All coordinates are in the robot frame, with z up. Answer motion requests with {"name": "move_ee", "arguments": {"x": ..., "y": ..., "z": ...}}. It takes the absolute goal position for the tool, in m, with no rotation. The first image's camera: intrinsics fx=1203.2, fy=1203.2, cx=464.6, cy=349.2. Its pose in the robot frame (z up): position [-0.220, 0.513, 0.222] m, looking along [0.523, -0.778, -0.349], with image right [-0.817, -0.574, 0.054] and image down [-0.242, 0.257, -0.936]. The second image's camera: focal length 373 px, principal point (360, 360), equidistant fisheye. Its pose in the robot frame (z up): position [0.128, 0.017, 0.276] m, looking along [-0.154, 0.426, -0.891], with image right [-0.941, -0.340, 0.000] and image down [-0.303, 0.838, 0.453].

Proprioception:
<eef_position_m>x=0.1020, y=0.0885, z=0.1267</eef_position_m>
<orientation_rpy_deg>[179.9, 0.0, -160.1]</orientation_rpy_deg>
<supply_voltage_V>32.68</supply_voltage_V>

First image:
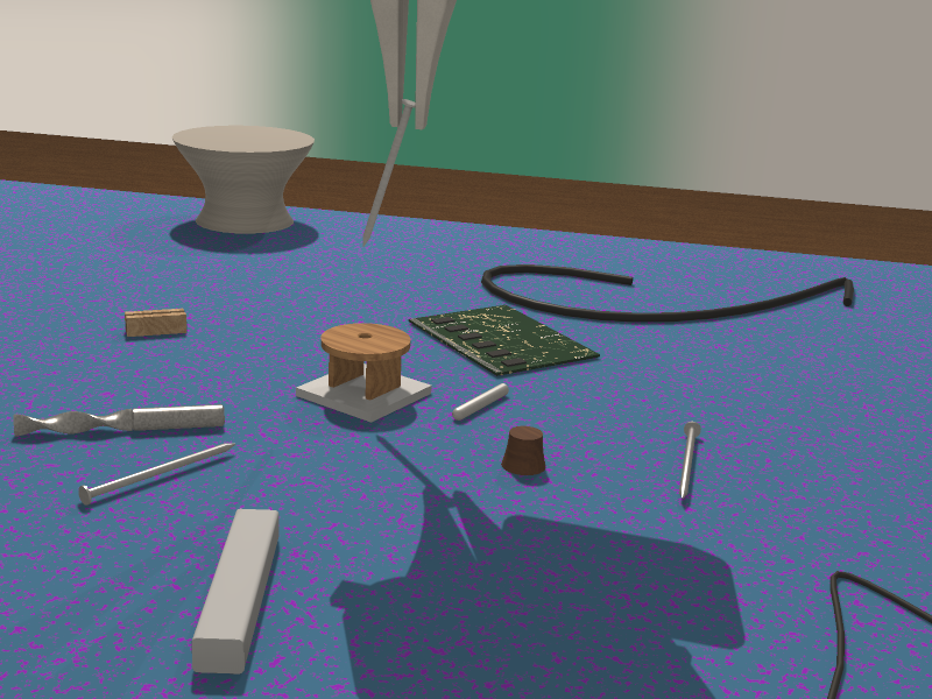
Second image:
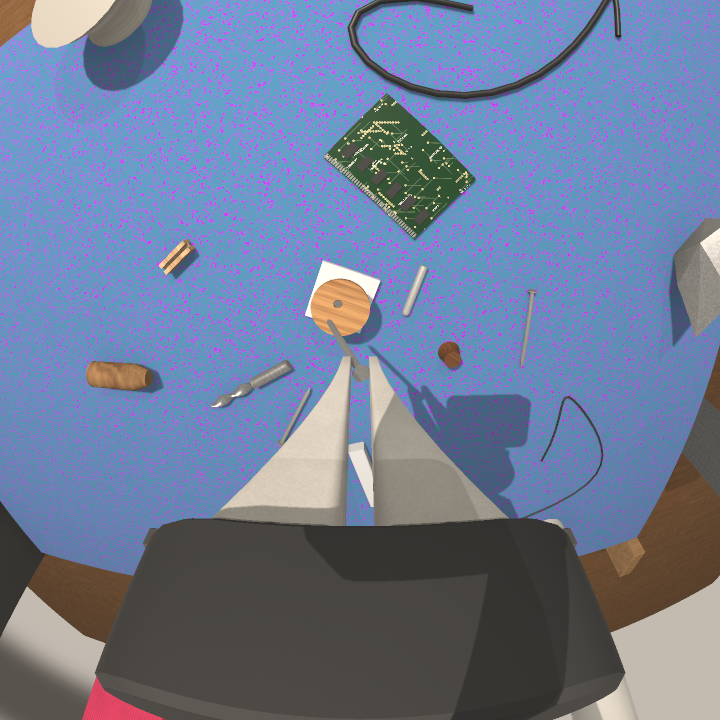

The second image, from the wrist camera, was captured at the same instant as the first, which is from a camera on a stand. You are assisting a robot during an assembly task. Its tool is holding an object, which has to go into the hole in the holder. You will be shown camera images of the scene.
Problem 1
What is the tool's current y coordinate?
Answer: 0.0885
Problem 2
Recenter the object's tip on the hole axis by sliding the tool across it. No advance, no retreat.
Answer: {"name": "move_ee", "arguments": {"x": 0.0971, "y": 0.0917, "z": 0.1267}}
